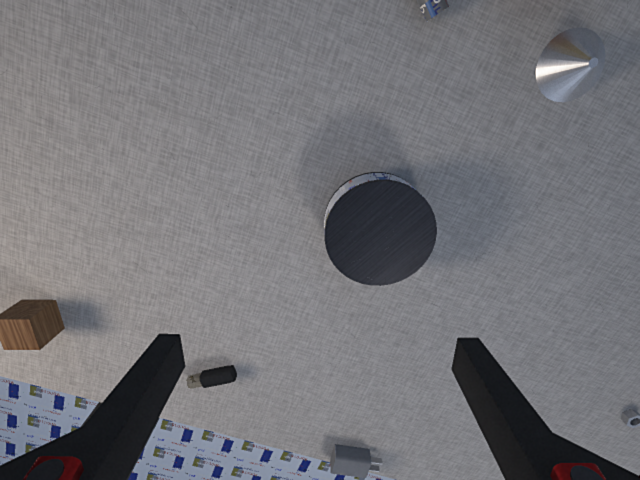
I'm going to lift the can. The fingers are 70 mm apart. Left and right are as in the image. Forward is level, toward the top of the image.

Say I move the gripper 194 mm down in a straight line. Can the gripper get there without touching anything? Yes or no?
No
